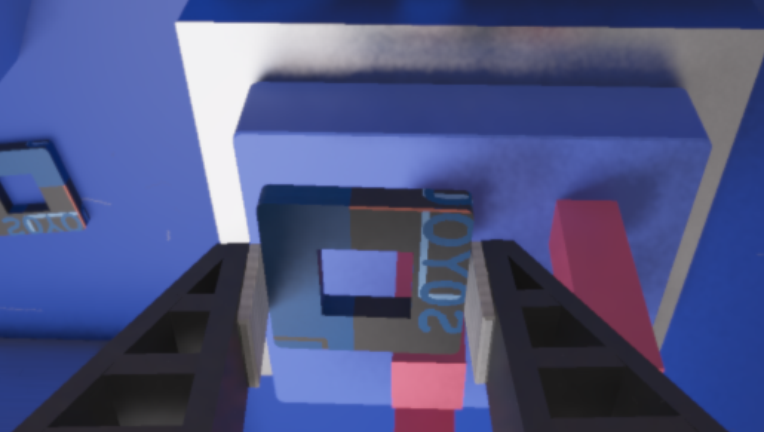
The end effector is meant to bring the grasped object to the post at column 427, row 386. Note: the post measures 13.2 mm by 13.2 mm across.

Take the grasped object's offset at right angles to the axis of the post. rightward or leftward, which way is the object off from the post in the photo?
leftward

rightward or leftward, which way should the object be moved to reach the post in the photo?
rightward

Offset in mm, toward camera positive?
31.2 mm
